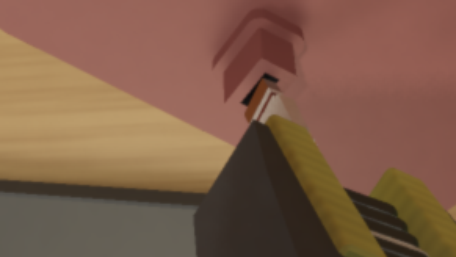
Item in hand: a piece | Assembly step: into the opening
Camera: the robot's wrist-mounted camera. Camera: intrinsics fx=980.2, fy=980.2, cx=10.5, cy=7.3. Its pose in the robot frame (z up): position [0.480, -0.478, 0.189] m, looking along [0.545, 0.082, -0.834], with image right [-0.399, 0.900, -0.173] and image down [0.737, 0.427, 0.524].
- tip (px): [259, 98]
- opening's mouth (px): [259, 91]
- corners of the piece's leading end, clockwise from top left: [262, 77], [275, 82], [256, 118], [243, 113]
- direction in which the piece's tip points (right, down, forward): [0.00, -0.34, 0.94]
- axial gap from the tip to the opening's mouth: 1.7 mm

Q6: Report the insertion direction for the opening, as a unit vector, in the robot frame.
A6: [0.00, 0.00, -1.00]

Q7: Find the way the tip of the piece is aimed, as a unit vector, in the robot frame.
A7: [0.27, -0.07, -0.96]

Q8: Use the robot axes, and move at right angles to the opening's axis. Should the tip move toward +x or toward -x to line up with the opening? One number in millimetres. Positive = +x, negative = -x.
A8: -0.2

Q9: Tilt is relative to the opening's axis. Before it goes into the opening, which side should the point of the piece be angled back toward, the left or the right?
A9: It should be angled back toward the right.

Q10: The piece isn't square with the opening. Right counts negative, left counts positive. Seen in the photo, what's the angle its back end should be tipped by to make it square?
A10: 12°

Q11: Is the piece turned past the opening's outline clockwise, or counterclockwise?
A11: counterclockwise

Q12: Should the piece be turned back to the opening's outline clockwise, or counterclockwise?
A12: clockwise

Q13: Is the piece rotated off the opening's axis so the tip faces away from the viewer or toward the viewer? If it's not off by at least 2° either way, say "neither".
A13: away

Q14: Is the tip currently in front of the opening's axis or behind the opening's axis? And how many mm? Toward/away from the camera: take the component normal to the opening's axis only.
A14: behind, 0.2 mm
